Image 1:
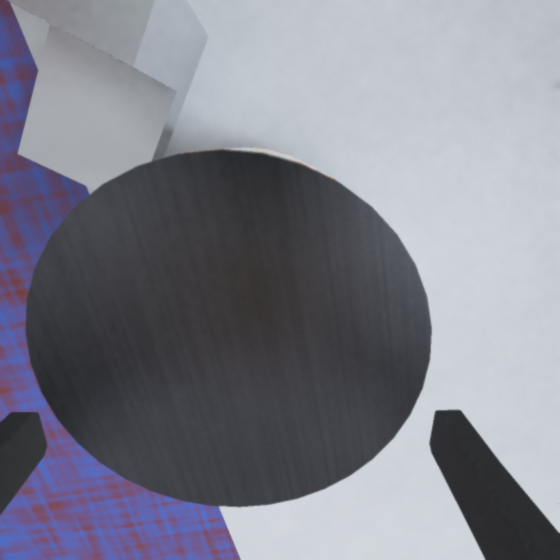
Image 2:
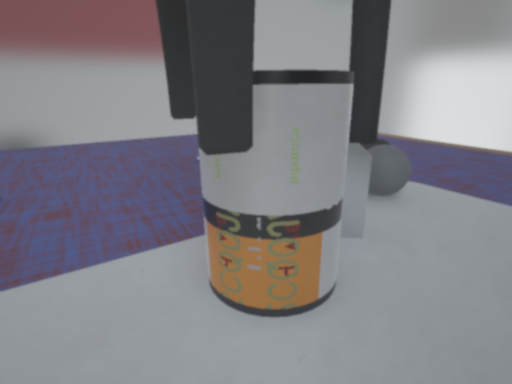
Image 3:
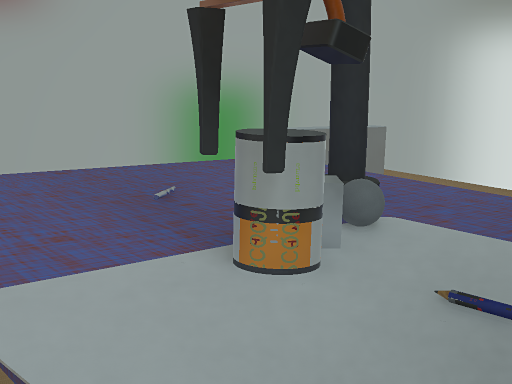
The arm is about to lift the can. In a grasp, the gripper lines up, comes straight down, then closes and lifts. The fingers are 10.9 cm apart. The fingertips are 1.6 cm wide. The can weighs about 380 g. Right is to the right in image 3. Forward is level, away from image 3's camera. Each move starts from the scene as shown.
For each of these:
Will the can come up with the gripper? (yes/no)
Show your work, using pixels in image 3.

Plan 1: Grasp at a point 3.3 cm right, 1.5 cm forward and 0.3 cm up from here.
Open fingertips: (248, 151) and (314, 167)
Their height above the table: 8.8 cm
Way in: clear.
The fingers overlap it by 2.2 cm from their tips.
Width at the pads: 7.3 cm
Once gripped, the pads press on it head-on.
Weight: about 380 g
Center of mass: (278, 198), 0.2 cm horizontally from the middle of where it's gripped
The pads can hold that.
Answer: yes

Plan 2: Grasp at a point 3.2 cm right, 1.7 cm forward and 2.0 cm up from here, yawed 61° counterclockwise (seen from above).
Open fingertips: (212, 135) and (345, 139)
Their height above the table: 10.6 cm
Way in: clear.
The fingers overlap it by 0.4 cm from their tips.
Width at the pads: 7.3 cm
Once gripped, the pads press on it head-on.
Weight: about 380 g
Center of mass: (278, 198), 0.2 cm horizontally from the middle of where it's gripped
The pads can hold that.
Answer: yes
